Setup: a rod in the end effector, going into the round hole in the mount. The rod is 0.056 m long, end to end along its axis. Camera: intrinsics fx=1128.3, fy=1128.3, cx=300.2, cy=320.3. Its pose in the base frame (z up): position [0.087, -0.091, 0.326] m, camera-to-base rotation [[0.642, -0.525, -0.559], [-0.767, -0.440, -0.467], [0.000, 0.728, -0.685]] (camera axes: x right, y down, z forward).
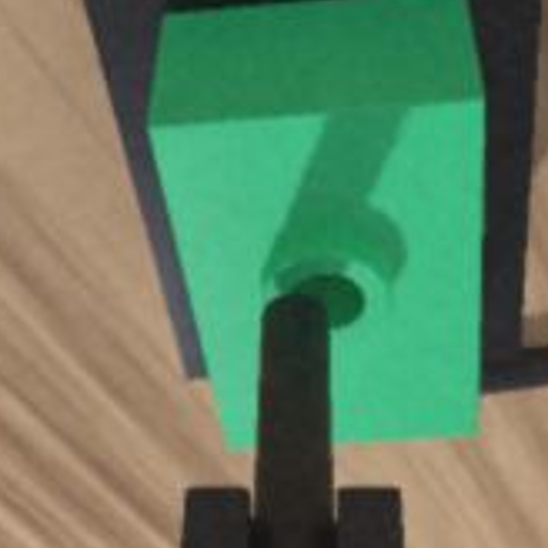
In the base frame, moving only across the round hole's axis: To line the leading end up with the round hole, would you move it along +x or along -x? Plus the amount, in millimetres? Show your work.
Move right ≈ 3.6 mm, along [0.65, -0.76, 0.00]
Move to the far side ≈ 0.2 mm, along [-0.76, -0.65, 0.00]
x: 3.6 × 0.65 + 0.2 × -0.76 = 2.2 mm
So: +x, 2.2 mm
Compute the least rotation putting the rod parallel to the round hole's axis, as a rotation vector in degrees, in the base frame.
[3, -4, 0]
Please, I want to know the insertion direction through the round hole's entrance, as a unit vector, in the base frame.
[0.00, 0.00, -1.00]
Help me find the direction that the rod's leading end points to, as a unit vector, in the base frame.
[-0.07, -0.06, -1.00]
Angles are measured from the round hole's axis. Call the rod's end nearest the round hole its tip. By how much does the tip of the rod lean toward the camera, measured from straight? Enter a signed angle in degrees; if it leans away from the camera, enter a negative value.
-5°
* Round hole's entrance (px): (326, 303)
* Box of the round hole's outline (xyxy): [288, 275, 365, 329]
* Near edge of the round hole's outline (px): (326, 275)
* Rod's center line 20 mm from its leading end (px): (294, 450)
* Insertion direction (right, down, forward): [0.00, -0.73, 0.69]
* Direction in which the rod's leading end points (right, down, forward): [0.00, -0.66, 0.75]
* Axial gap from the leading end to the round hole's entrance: 2.2 mm
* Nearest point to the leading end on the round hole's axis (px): (327, 317)
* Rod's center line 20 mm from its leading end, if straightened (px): (294, 462)
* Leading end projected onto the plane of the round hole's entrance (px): (295, 302)
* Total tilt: 5 degrees
